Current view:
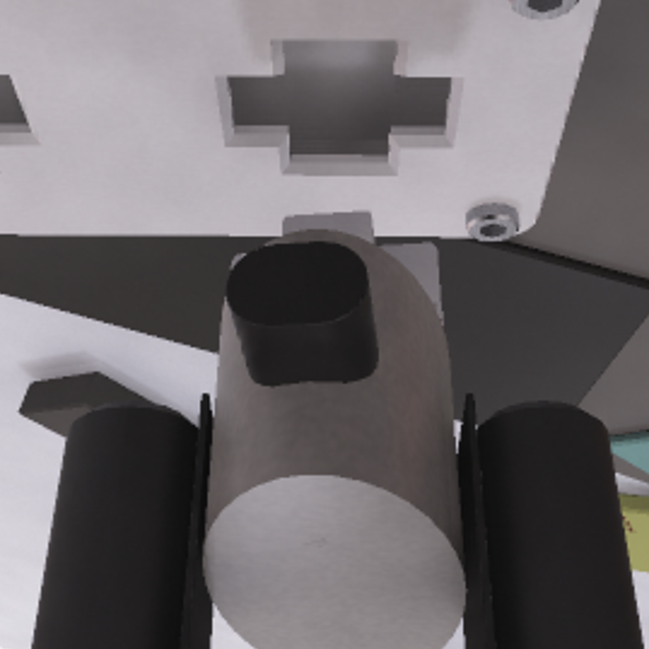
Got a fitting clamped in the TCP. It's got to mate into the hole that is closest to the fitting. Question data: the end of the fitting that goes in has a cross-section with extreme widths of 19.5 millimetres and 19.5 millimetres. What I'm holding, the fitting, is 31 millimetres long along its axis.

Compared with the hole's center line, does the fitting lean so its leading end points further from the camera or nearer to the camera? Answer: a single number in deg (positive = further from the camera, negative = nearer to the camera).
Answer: 9
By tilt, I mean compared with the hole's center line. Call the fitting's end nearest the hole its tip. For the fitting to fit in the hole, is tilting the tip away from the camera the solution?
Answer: No
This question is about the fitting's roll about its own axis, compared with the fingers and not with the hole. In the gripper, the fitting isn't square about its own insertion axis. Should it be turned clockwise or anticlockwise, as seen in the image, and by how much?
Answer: clockwise, 6°
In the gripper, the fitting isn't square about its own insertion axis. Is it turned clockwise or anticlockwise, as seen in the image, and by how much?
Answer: anticlockwise, 6°
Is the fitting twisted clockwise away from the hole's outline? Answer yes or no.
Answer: No
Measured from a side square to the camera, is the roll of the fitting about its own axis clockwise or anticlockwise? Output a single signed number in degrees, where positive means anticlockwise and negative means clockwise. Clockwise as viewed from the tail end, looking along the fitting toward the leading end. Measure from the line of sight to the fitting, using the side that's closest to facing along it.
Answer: 6
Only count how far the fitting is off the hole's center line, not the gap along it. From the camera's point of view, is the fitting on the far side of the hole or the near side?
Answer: The far side
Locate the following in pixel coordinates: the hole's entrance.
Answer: (339, 113)
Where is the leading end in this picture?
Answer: (337, 272)
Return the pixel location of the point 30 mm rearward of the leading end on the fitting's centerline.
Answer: (337, 578)
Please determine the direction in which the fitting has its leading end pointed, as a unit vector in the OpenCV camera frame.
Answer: [0.00, -0.74, 0.67]
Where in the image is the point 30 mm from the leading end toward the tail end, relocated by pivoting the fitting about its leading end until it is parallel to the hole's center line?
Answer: (335, 595)
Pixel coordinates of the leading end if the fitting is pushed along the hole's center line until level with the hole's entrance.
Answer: (338, 137)
